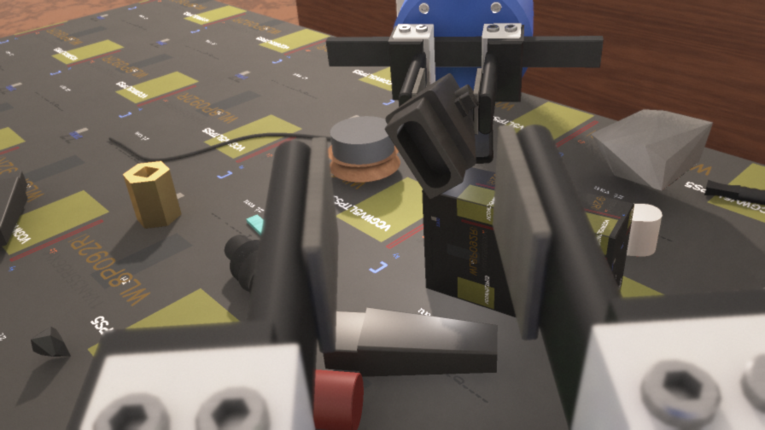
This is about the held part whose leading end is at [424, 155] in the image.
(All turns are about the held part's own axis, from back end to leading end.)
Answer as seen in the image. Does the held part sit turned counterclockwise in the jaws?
yes
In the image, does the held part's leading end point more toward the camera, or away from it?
toward
